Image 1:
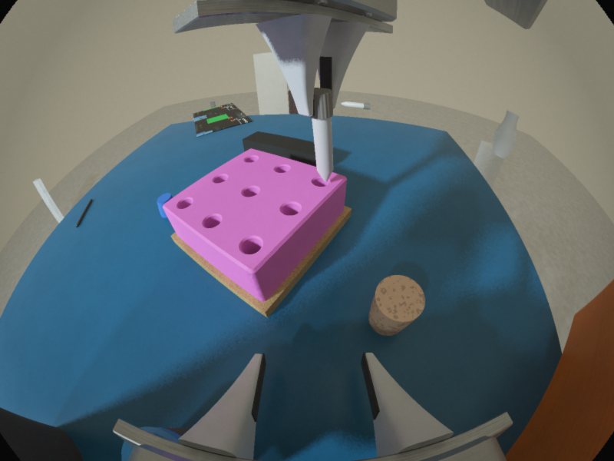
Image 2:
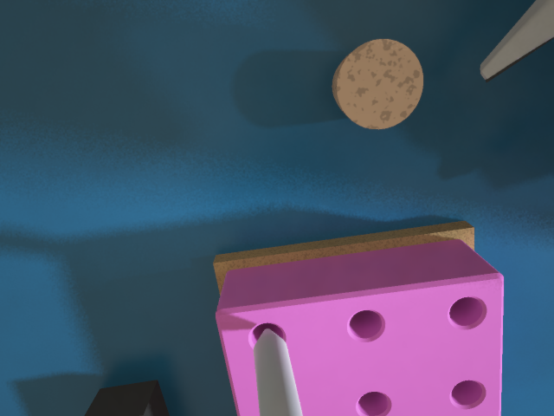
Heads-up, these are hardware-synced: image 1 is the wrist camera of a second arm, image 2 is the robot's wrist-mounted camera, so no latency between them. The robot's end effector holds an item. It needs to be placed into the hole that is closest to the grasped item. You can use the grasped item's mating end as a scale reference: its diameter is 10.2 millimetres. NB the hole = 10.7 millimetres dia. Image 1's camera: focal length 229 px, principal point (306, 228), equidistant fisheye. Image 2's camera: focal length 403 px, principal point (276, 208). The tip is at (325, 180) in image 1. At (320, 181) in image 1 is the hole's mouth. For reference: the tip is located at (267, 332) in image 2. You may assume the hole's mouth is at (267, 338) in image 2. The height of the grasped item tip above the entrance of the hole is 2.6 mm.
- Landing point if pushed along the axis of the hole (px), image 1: (325, 183)
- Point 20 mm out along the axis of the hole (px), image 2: (265, 381)
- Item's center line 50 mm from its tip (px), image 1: (320, 106)

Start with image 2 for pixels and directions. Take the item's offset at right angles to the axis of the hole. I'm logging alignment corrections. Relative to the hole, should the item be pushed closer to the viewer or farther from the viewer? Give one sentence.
It should be pushed farther from the viewer.
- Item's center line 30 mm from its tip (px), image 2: (278, 402)
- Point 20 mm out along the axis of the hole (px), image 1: (321, 154)

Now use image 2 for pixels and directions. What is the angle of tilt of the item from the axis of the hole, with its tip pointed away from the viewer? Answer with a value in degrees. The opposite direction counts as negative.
1
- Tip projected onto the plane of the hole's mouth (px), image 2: (267, 327)

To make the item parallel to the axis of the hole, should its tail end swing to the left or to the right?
Left

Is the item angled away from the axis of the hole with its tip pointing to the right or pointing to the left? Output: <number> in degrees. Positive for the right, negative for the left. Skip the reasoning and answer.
-7

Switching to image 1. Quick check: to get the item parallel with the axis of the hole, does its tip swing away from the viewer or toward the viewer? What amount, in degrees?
Toward, 5 degrees
